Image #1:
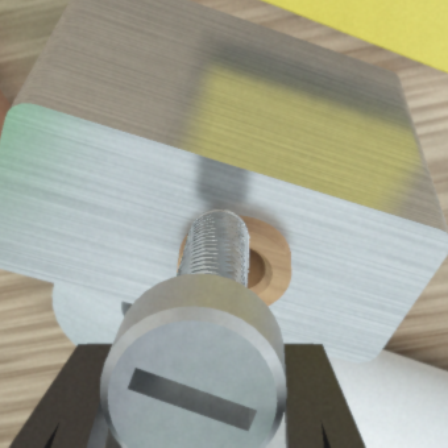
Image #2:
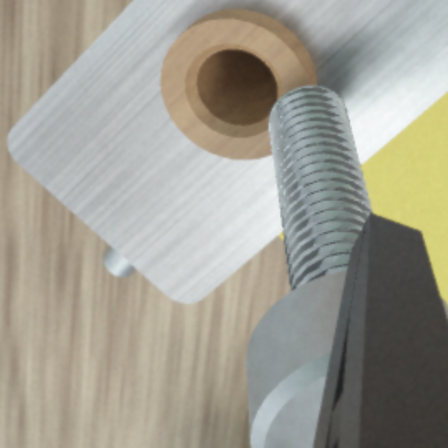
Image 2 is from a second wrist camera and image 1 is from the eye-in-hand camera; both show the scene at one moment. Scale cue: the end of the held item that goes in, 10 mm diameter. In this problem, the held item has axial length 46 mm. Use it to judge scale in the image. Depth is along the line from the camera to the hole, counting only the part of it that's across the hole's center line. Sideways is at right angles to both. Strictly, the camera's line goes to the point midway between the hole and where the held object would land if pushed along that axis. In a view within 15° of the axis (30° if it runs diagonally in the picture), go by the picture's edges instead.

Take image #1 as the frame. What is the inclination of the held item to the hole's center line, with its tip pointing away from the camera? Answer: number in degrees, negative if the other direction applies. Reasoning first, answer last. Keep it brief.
If it were straight, the held item would be seen about 42° from end-on
It's seen about 21° from end-on
Its tail end leans 42 - 21 = 21° toward the camera, so its tip points away from the camera
Final answer: 21

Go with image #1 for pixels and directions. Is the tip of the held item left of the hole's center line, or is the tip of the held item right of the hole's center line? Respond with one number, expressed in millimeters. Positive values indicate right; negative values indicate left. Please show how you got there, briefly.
Tip at (219, 236), hole at (234, 273)
Gap along the axis ≈ 1.8 mm
Pushed straight in, it lands at (219, 229)
Its miss has a component of 17.4 px left
Scale that way ≈ 5.97 px/mm
Offset = 17.4 / 5.97 = 2.9 mm
Final answer: -2.9

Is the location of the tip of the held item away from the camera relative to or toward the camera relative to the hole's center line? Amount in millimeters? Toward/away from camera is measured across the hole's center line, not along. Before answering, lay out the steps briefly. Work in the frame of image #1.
Image #1: tip at (219, 236), hole at (234, 273)
Image #2: tip at (308, 116), hole at (234, 91)
Let g be the gap along the axis, d the offset away from image #1's camera, and s the offset to the right in image #1
s ≈ -2.9 mm
In image #1 it looks -5.7 mm out along the axis: 0.7 g + 0.71 d + 0.01 s = -5.7
In image #2 it looks 9.2 mm across the axis (right is positive): -0.99 d + 0.16 s = 9.2
Solving: g = 1.8 mm, d = -9.8 mm
Final answer: toward, 9.8 mm
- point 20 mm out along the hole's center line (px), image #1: (229, 371)
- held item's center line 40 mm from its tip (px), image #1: (197, 368)
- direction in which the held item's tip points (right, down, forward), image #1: [0.00, -0.16, 0.99]
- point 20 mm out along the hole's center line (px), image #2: (175, 169)
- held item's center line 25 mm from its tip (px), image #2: (334, 256)
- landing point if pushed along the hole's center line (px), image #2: (311, 110)
